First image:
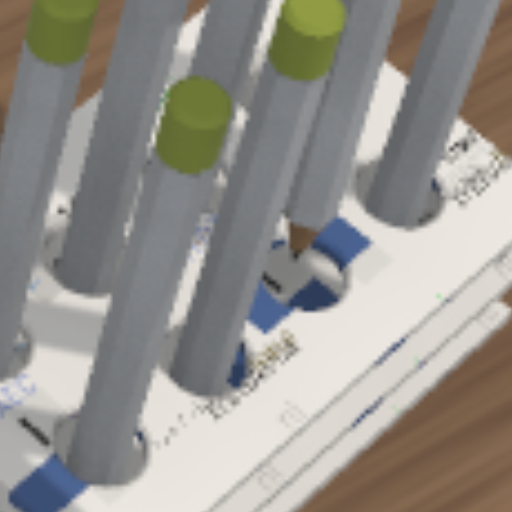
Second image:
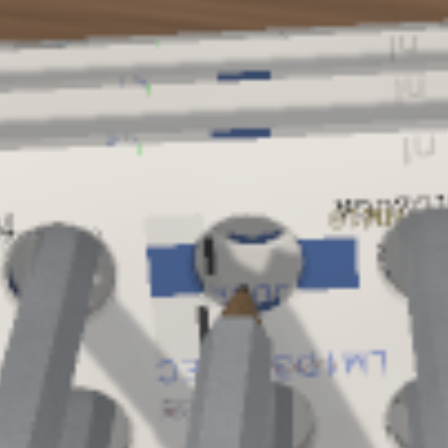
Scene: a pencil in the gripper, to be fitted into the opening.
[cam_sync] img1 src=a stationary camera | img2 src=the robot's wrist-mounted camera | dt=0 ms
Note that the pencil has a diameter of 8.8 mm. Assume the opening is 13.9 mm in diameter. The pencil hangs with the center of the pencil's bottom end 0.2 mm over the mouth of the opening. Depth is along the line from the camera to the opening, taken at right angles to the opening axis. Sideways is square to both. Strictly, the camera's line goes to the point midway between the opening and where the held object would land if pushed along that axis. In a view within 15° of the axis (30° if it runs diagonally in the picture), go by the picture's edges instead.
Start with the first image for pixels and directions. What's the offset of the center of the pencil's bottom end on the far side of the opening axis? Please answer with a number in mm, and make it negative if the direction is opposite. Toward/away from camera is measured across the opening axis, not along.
2

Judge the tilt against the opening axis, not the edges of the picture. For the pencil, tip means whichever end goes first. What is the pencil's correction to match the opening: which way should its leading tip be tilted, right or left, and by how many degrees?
Left, 2 degrees

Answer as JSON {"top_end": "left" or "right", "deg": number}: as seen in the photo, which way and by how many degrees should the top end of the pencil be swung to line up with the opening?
{"top_end": "right", "deg": 2}

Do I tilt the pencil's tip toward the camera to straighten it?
No.

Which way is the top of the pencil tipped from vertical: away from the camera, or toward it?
away
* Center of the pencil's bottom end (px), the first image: [294, 258]
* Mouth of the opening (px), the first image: [303, 271]
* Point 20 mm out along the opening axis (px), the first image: [328, 198]
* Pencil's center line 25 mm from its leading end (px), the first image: [323, 157]
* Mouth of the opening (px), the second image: [248, 267]
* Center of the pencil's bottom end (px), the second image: [244, 286]
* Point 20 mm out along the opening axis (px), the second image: [244, 353]
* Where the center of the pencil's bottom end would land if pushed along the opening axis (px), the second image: [244, 285]
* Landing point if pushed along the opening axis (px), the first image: [294, 258]

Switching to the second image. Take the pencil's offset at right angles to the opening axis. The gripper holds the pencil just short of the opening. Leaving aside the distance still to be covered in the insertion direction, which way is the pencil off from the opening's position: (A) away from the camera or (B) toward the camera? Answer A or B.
A

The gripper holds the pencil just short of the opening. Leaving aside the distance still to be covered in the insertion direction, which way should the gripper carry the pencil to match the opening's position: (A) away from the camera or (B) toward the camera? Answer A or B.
B

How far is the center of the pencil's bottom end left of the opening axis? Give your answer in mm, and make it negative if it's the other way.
0
